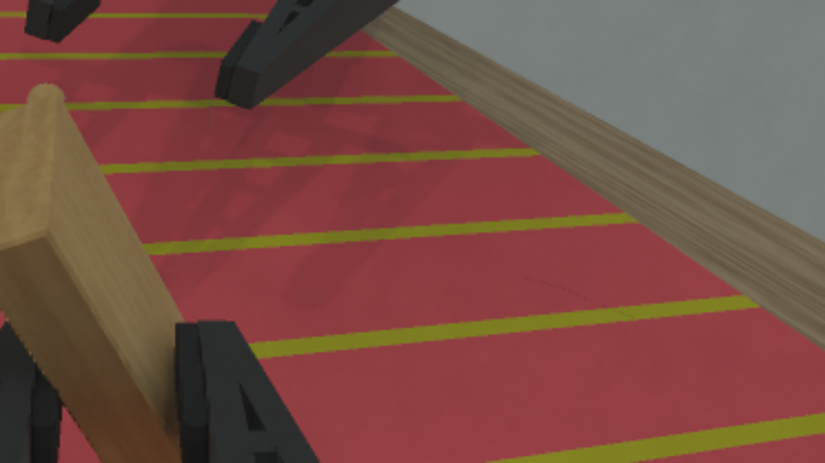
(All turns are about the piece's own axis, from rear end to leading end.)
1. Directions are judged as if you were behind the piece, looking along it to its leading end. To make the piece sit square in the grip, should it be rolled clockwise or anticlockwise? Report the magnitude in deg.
clockwise, 23 degrees
